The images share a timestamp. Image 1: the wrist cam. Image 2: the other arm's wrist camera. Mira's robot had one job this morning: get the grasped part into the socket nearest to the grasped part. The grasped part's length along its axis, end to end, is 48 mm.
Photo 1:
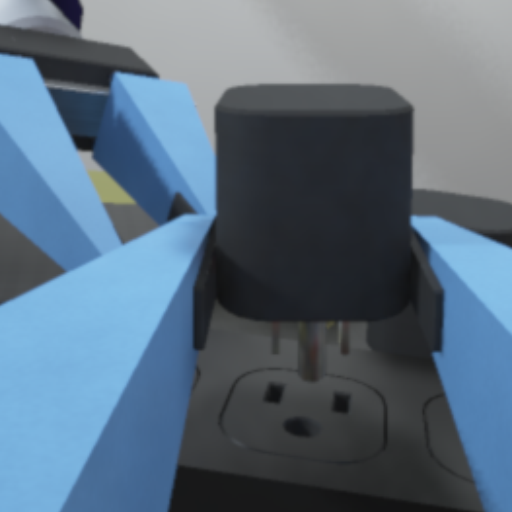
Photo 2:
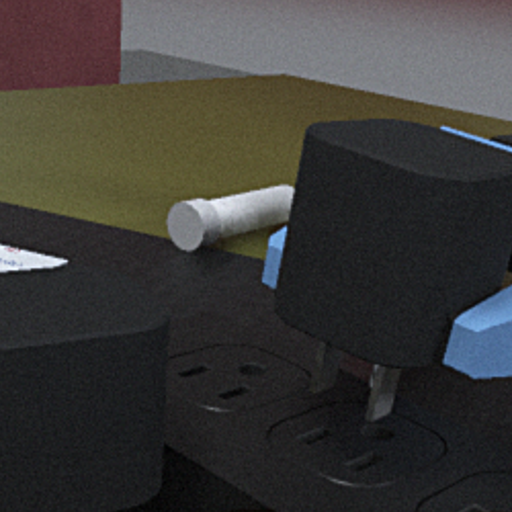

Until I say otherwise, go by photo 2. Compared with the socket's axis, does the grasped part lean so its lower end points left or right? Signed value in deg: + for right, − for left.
-5
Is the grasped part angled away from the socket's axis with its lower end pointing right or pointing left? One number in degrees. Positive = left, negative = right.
+5
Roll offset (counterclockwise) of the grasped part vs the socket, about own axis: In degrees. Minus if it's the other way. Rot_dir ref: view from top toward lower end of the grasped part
+7
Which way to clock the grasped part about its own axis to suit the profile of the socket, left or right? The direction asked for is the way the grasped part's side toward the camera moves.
left
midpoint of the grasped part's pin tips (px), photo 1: [310, 360]
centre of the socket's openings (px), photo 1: [305, 410]
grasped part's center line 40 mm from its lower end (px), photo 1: [311, 142]
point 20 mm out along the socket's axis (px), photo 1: [315, 303]
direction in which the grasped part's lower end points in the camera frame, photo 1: [0.00, 0.99, 0.13]
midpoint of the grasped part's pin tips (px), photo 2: [364, 396]
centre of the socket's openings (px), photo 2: [358, 440]
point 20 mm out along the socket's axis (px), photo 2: [371, 344]
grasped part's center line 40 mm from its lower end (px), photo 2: [413, 191]
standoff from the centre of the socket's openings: 9.4 mm
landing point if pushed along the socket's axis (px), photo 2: [358, 439]
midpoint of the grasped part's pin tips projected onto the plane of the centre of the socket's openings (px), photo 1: [306, 410]
